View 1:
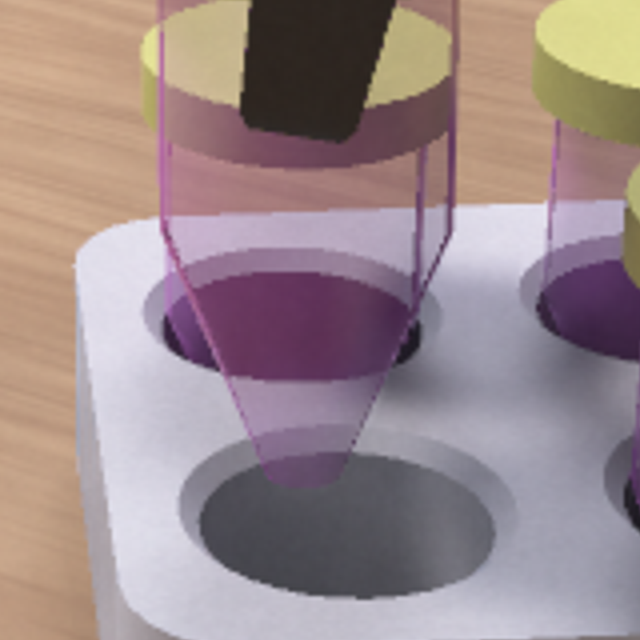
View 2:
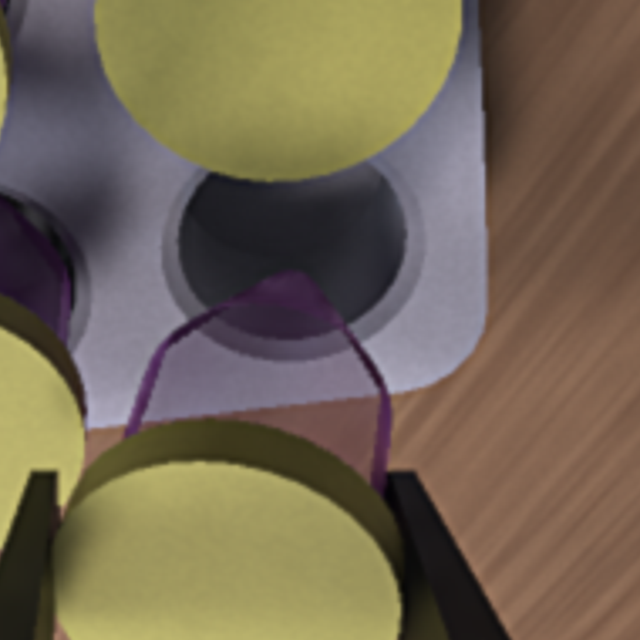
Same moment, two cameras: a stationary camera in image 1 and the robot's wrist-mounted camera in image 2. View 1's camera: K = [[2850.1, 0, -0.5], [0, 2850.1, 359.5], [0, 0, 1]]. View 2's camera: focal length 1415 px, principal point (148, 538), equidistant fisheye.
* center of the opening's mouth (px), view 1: (346, 507)
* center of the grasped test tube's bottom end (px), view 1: (302, 476)
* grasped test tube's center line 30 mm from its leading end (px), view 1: (306, 162)
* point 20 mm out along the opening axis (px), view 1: (354, 317)
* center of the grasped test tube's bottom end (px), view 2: (292, 294)
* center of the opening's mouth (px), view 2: (294, 251)
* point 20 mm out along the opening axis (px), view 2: (310, 341)
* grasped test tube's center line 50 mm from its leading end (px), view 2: (227, 579)
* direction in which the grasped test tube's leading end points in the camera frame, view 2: [0.20, -0.65, 0.73]
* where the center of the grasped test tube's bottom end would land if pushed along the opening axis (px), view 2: (290, 281)
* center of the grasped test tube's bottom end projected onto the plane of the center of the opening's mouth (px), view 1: (302, 503)
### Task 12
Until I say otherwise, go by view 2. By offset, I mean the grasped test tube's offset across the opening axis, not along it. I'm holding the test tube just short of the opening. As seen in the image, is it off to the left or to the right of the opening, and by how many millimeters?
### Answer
To the left, 1 mm
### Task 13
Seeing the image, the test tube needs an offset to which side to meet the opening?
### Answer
The right
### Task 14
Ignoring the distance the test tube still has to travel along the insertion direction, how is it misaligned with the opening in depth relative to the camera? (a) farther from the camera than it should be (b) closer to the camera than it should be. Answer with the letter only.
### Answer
a
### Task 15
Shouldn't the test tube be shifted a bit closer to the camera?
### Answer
Yes
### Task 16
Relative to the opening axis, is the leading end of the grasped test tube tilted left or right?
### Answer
right
